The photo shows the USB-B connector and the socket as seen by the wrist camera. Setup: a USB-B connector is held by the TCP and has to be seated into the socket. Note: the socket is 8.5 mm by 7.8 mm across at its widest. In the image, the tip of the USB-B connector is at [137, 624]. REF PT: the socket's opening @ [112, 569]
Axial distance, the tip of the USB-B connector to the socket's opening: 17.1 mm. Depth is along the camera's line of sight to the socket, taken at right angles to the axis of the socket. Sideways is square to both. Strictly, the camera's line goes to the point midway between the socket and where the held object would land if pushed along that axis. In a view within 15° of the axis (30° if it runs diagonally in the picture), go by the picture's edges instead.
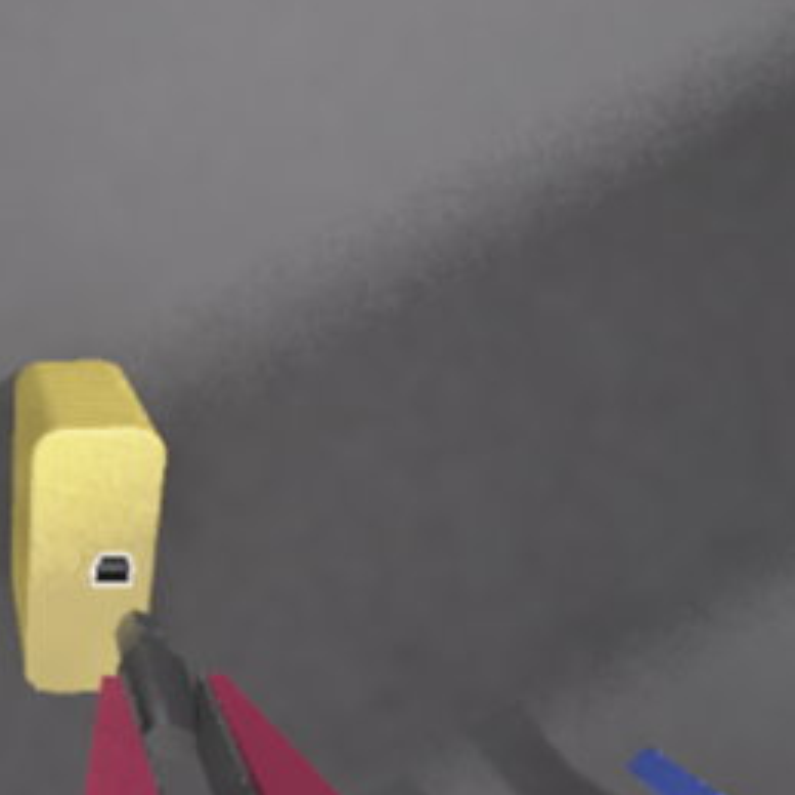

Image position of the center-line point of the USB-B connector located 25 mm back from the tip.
[165, 722]
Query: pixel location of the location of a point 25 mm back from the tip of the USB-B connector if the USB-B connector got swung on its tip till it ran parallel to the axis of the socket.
[171, 722]
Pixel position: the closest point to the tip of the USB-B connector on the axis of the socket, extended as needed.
[130, 621]
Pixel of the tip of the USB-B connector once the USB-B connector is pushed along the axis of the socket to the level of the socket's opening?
[119, 572]
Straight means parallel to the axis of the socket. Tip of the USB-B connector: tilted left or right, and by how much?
Right by 2.7°
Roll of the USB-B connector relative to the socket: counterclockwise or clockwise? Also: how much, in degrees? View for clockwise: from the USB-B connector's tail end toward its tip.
Clockwise, 18.3°
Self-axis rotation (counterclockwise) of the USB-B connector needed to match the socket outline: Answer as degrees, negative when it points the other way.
18.3
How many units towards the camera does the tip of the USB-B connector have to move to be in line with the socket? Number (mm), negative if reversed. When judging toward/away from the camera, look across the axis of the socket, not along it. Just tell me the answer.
1
